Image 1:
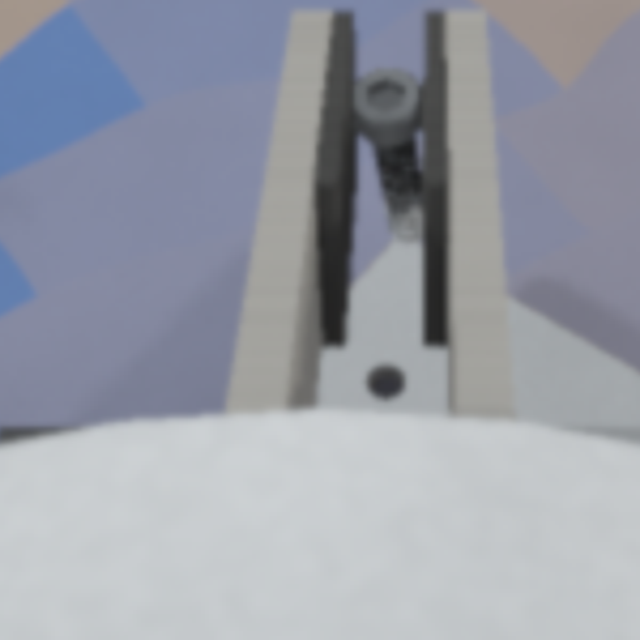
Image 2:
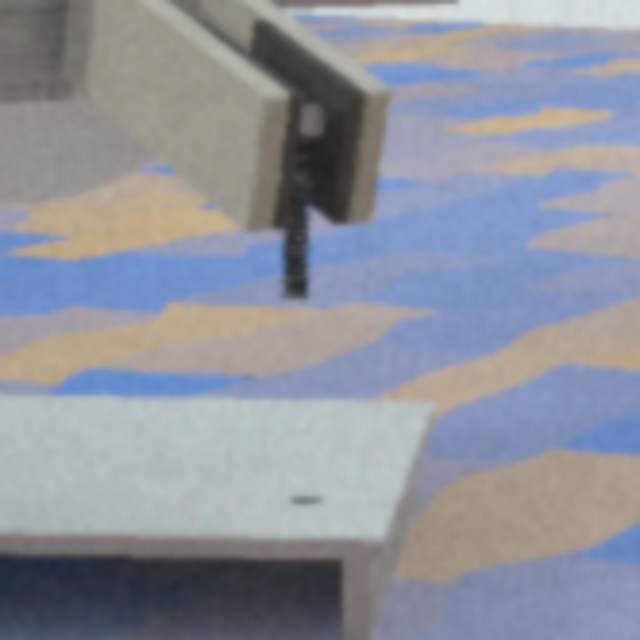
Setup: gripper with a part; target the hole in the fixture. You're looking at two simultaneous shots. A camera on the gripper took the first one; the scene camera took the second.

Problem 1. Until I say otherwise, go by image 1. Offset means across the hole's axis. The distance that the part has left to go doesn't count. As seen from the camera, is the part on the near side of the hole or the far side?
far
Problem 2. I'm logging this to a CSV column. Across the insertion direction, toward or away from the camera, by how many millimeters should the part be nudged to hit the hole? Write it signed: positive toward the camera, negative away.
3
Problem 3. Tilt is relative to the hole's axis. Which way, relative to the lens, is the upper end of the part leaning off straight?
Toward the lens
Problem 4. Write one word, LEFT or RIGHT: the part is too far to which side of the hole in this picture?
RIGHT
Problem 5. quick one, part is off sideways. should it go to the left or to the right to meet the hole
to the left
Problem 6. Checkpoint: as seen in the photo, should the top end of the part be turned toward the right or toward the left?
right
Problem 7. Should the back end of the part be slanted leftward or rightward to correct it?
It should be slanted rightward.
